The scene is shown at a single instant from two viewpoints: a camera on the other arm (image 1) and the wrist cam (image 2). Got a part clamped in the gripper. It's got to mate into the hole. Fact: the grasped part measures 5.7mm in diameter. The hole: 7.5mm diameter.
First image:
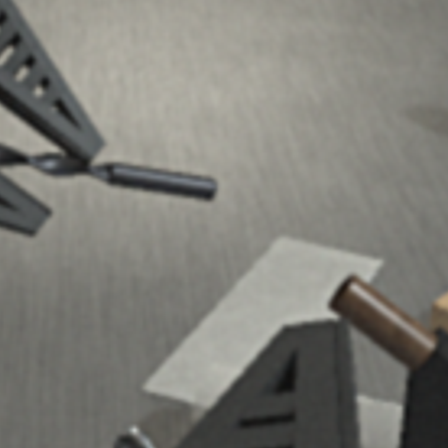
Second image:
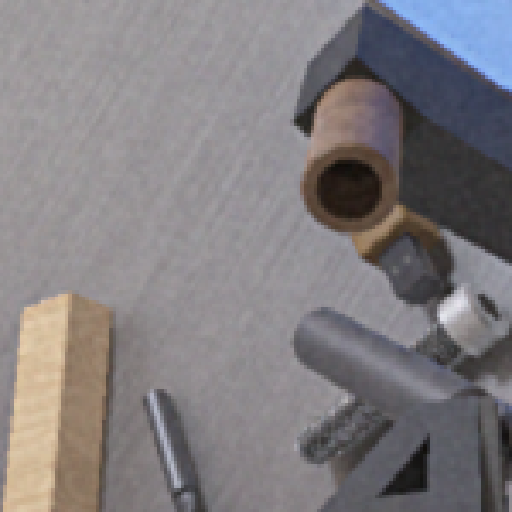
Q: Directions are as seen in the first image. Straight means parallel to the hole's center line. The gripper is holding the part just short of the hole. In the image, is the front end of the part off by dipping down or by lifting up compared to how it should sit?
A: up

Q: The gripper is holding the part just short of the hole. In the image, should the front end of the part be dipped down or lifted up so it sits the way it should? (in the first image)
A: down

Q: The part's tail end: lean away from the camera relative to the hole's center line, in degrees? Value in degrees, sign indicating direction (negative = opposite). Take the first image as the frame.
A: -15

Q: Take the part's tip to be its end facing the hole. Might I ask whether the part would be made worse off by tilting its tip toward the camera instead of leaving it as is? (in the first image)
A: No

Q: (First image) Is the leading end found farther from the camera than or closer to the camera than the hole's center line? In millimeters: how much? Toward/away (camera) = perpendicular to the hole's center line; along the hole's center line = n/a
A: Farther, 0.2 mm

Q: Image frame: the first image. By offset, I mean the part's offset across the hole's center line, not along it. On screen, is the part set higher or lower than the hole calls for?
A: higher
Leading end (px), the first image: (213, 190)
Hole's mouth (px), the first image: (340, 290)
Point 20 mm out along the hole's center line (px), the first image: (277, 243)
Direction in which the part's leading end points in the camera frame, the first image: [0.89, 0.17, 0.42]
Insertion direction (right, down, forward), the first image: [0.78, 0.61, 0.16]
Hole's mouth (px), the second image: (349, 189)
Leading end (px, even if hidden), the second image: (318, 337)
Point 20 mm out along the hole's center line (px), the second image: (340, 254)
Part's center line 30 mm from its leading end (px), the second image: (493, 437)
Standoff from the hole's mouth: 40.7 mm
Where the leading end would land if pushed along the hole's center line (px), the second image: (341, 189)
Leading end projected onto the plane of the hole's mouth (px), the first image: (342, 287)
